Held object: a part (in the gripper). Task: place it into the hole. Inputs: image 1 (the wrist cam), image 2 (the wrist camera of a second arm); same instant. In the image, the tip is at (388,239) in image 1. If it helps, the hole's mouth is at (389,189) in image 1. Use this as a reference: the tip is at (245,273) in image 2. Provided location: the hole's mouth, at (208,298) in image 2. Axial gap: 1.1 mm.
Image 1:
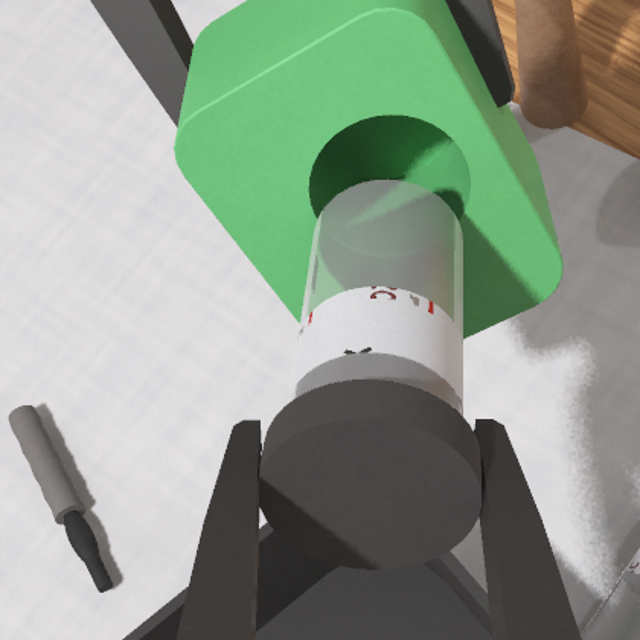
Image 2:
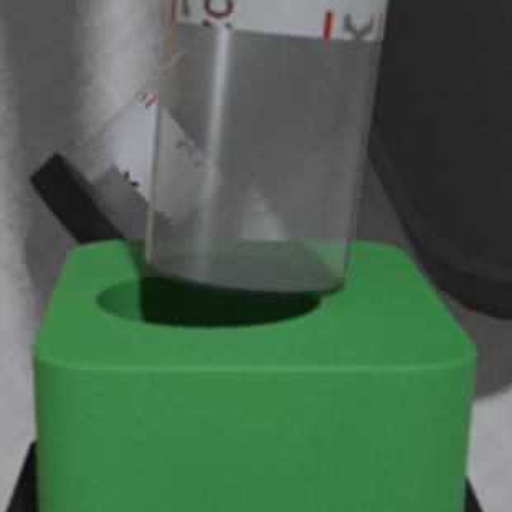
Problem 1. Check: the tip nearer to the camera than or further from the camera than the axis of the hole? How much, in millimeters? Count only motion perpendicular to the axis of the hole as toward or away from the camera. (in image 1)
Further, 8.5 mm
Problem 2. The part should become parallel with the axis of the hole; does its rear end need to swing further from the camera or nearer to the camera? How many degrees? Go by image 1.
Nearer, 2 deg
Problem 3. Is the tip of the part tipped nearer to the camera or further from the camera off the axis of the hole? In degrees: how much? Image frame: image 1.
Nearer, 2 deg
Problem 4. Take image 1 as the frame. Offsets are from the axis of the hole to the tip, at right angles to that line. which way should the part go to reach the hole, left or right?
right
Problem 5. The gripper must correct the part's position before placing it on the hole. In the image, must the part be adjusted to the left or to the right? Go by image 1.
To the right
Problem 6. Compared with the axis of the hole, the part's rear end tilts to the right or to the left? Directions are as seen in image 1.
Left
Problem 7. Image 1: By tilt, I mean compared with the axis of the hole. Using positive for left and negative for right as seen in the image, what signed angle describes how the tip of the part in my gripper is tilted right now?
-5°
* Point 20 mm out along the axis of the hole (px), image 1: (394,262)
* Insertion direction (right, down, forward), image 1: [0.00, -0.68, 0.73]
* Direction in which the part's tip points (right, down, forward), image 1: [0.07, -0.71, 0.70]
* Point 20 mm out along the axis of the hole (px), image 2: (209,113)
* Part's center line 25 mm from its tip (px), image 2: (270,49)
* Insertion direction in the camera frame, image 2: [0.00, 0.93, 0.37]
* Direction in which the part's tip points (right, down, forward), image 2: [-0.09, 0.92, 0.37]
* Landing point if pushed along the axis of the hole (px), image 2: (245,283)
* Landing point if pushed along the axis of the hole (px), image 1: (388,235)
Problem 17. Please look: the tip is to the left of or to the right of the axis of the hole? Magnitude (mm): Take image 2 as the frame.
Right, 4.2 mm
